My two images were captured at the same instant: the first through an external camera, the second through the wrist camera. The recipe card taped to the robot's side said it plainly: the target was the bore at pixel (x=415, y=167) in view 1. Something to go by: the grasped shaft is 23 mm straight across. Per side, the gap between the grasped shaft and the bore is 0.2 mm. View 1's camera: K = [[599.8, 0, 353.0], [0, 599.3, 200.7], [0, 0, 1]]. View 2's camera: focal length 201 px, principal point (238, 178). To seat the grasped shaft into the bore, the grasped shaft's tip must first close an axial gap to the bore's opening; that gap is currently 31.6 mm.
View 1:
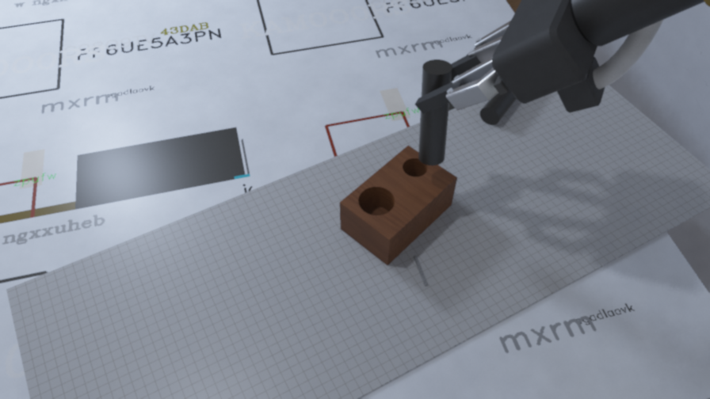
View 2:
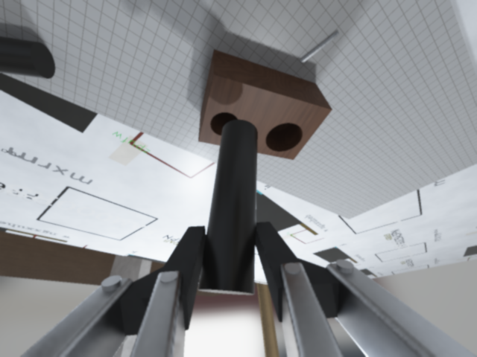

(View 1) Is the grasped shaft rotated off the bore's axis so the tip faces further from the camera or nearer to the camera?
Nearer

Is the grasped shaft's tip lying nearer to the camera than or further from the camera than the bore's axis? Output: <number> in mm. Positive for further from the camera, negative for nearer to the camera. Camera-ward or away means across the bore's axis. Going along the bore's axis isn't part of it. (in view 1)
-13

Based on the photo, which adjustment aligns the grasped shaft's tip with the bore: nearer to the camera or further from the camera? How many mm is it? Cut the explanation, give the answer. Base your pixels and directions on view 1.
Further, 13 mm

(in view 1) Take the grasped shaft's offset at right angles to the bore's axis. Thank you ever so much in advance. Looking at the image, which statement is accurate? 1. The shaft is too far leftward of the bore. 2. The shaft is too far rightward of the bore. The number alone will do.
2

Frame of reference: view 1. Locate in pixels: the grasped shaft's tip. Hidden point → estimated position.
(431, 157)

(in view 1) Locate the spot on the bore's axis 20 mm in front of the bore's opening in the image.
(416, 153)

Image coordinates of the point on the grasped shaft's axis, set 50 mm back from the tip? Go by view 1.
(434, 109)

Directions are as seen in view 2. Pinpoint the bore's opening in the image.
(224, 124)

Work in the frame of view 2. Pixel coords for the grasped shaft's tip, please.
(239, 133)

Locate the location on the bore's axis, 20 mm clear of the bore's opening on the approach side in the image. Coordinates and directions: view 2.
(225, 141)

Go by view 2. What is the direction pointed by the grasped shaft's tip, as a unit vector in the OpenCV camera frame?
[0.07, -0.84, 0.53]

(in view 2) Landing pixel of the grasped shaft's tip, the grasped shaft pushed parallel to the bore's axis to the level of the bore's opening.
(236, 105)

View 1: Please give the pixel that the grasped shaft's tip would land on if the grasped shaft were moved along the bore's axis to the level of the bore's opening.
(428, 180)

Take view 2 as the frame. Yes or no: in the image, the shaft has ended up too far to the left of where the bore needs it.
No

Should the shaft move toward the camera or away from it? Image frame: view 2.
away

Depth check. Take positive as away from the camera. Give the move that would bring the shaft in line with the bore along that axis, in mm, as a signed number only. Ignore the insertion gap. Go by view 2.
+16
